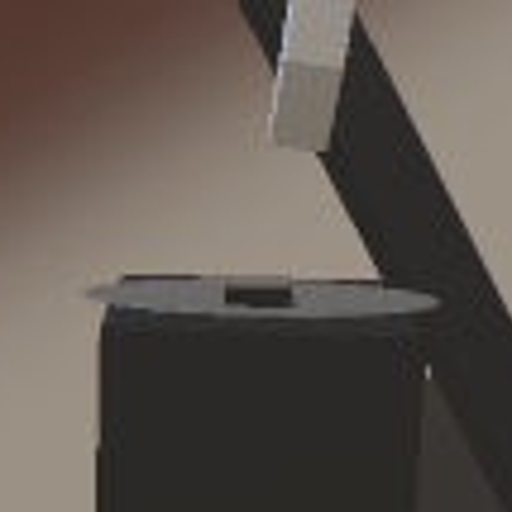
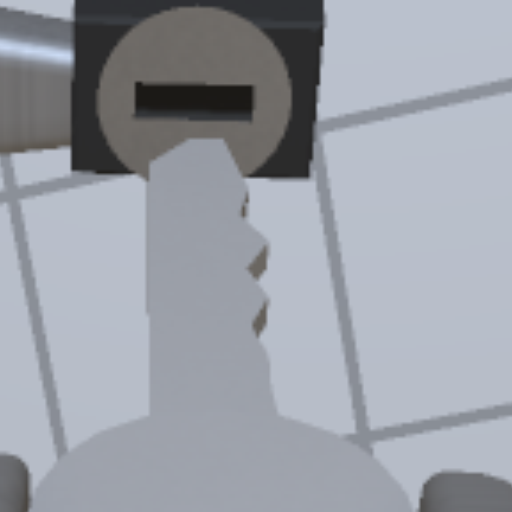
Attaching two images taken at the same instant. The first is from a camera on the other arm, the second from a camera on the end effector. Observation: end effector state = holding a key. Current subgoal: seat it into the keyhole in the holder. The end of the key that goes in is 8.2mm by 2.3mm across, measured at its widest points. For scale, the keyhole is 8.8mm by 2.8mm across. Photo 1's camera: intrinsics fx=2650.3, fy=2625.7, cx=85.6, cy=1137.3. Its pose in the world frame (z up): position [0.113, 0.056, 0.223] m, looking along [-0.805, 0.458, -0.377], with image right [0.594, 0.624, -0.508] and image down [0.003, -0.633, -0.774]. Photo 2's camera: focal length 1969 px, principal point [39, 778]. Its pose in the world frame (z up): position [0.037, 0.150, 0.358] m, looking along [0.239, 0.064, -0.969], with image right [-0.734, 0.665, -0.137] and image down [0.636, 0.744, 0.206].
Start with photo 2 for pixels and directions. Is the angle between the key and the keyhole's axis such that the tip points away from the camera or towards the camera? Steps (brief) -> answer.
If it were straight, the key would be seen about 26° from end-on
It's seen about 33° from end-on
Its tail end leans 33 - 26 = 7° away from the camera, so its tip points towards the camera
So: towards
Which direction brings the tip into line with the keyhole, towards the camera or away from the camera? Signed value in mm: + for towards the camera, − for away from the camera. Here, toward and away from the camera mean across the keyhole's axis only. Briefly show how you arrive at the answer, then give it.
Photo 2: tip at [205, 153], keyhole at [194, 102]
Photo 1: tip at [296, 148], keyhole at [259, 297]
Let g be the gap along the axis, d the offset away from photo 2's camera, and s the offset to the right in photo 2
s ≈ 1.0 mm
In photo 2 it looks 3.4 mm out along the axis: 0.42 g + 0.91 d - 0.01 s = 3.4
In photo 1 it looks 5.7 mm out along the axis: 1.0 g + 0.09 s = 5.7
Solving: g = 5.6 mm, d = 1.2 mm
So: 1.2
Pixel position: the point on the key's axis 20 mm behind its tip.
[211, 327]
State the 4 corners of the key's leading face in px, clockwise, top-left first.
[188, 139], [223, 139], [221, 167], [187, 166]
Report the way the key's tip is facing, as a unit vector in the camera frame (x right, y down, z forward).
[0.03, -0.77, 0.63]
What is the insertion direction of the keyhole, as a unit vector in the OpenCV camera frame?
[0.08, -0.69, 0.72]
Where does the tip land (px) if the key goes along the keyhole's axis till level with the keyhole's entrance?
[207, 118]
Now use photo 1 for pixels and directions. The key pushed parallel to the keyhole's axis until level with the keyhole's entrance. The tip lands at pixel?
[289, 295]
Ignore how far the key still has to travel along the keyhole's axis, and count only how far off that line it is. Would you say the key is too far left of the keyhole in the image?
No
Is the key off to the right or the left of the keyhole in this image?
The right
